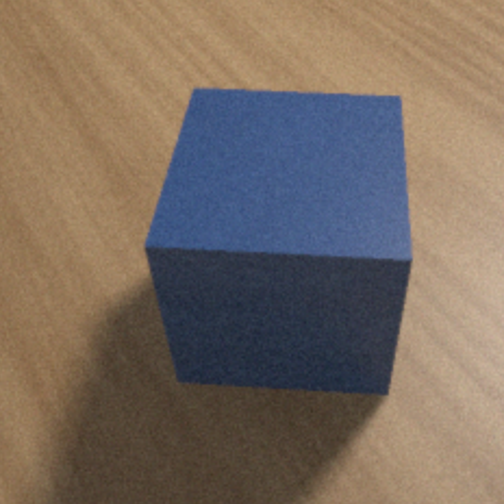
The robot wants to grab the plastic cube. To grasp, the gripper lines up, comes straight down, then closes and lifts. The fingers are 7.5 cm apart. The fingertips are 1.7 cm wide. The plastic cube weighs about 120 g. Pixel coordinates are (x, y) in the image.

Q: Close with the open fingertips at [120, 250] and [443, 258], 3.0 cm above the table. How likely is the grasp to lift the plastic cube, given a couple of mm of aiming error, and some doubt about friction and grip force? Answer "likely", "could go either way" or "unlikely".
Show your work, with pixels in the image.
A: Way in: clear.
The fingers overlap it by 2.1 cm from their tips.
Width at the pads: 5.1 cm
Once gripped, the pads press on it head-on.
Weight: about 120 g
Center of mass: [289, 239], 0.8 cm horizontally from the middle of where it's gripped
The pads can hold that.
Answer: likely
